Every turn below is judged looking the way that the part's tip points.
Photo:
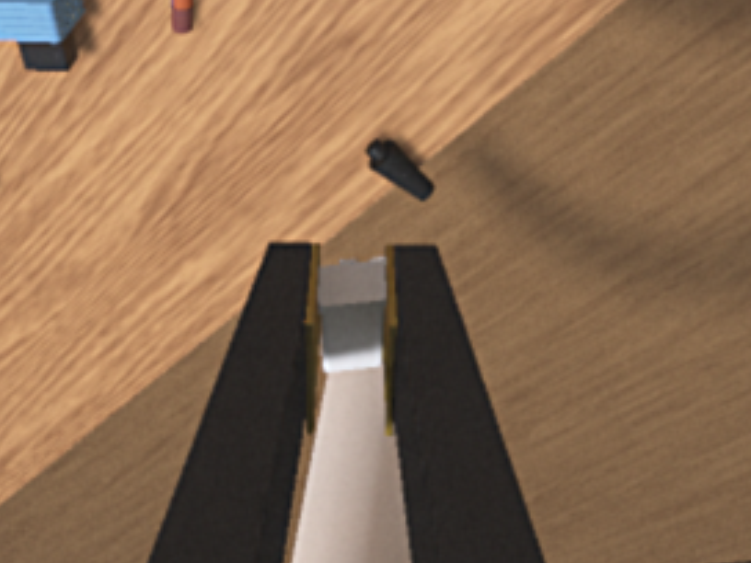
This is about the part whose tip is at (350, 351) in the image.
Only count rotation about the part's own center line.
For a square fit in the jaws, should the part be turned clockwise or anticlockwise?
Clockwise
